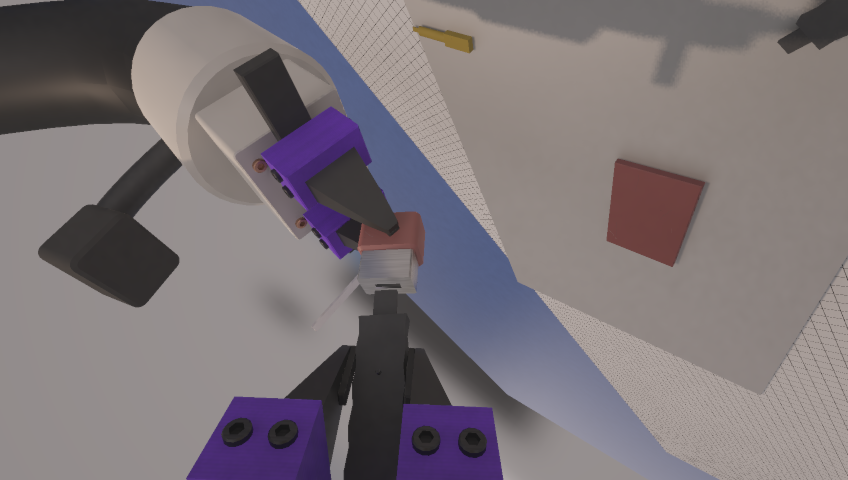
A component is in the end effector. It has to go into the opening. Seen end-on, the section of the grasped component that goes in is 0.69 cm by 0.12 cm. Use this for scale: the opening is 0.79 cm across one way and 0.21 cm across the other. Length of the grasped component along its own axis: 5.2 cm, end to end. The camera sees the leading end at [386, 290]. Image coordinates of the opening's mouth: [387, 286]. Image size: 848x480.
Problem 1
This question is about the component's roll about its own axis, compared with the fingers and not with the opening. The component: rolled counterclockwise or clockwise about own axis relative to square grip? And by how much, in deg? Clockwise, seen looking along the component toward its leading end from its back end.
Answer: 8 degrees counterclockwise
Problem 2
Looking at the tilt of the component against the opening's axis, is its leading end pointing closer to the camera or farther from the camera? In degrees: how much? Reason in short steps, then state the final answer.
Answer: If it were straight, the component would be seen about 65° from end-on
It's seen about 64° from end-on
Its back end leans 65 - 64 = 1° closer to the camera, so its leading end points farther from the camera
=> 1 degree farther
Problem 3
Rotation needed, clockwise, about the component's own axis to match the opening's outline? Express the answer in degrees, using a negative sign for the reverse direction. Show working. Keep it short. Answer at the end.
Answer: Across its leading end, its midline runs from [375, 291] to [397, 290]
Matched to the opening, that would run from [375, 291] to [397, 289]
So it's rolled about 2° clockwise
=> -2
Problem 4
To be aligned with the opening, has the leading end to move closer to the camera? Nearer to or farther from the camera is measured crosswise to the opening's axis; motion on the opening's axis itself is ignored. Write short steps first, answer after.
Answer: Leading end at [386, 290], opening at [387, 286]
Gap along the axis ≈ 2.3 mm
Pushed straight in, it lands at [387, 284]
Its miss has a component of 2.0 px closer to the camera
Scale that way ≈ 1.45 px/mm
Offset = 2.0 / 1.45 = 1.4 mm
=> No
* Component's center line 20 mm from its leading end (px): [382, 356]
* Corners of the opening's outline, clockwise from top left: [374, 284], [399, 284], [400, 287], [376, 287]
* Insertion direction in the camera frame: [0.06, -0.83, 0.55]
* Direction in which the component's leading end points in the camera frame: [0.00, -0.83, 0.56]
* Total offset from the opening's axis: 1.4 mm
